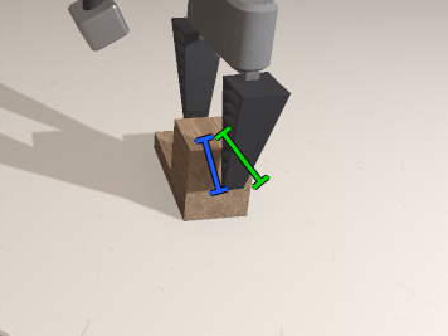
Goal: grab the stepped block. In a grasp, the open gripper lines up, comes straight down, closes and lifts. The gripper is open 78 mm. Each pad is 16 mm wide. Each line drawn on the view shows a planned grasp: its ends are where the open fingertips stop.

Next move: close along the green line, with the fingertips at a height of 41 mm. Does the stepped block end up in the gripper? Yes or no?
Yes
